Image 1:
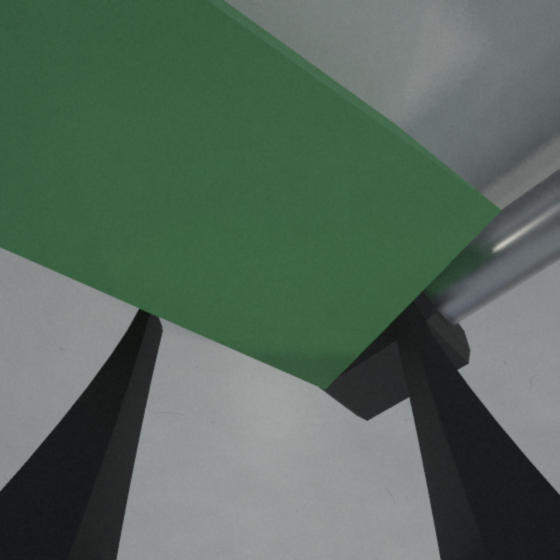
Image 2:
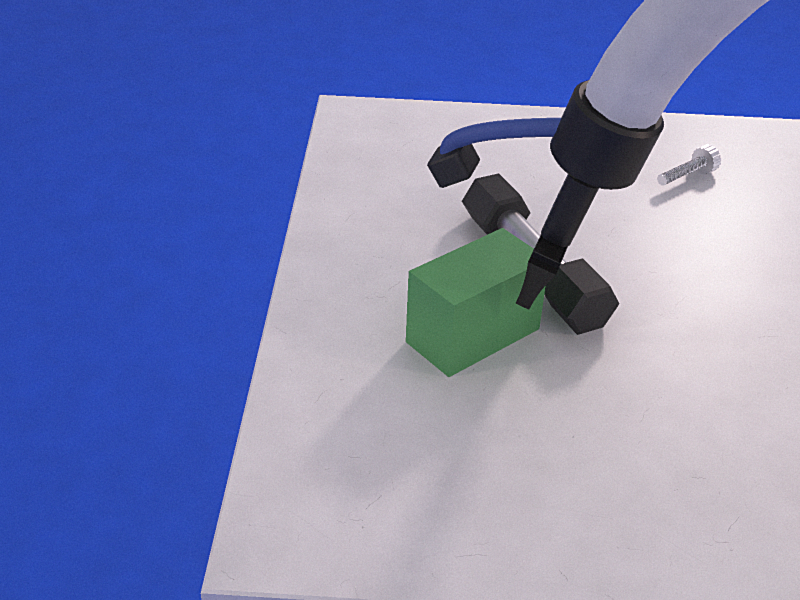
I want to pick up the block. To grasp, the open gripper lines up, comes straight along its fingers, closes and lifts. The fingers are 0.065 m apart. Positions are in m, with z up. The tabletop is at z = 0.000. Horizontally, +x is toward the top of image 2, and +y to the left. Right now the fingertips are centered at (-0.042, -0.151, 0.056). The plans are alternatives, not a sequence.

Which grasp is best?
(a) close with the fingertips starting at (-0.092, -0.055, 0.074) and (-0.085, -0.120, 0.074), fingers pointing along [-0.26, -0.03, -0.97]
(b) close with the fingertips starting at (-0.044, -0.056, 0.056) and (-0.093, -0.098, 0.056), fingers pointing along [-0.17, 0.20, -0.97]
(b)

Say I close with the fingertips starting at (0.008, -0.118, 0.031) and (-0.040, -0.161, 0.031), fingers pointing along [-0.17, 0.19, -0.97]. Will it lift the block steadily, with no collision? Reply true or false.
true

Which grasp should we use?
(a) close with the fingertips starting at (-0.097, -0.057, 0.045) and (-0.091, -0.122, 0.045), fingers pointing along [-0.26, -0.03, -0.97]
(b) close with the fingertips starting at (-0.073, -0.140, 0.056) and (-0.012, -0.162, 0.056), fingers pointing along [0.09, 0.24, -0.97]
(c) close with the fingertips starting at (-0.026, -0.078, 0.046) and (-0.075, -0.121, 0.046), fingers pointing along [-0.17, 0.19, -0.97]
(c)

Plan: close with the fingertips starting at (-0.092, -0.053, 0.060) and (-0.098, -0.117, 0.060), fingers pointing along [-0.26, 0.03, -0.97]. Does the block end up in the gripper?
No.

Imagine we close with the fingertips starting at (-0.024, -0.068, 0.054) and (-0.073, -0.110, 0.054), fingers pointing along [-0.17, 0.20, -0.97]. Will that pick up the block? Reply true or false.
false

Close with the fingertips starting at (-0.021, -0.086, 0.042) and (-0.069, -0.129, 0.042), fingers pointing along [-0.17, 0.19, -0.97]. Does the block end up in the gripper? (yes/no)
yes

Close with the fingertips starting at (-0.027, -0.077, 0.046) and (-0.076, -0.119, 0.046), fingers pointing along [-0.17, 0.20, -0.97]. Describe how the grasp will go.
It's held firmly, and lifts cleanly.

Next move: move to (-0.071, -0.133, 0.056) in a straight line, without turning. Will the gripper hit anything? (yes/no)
yes
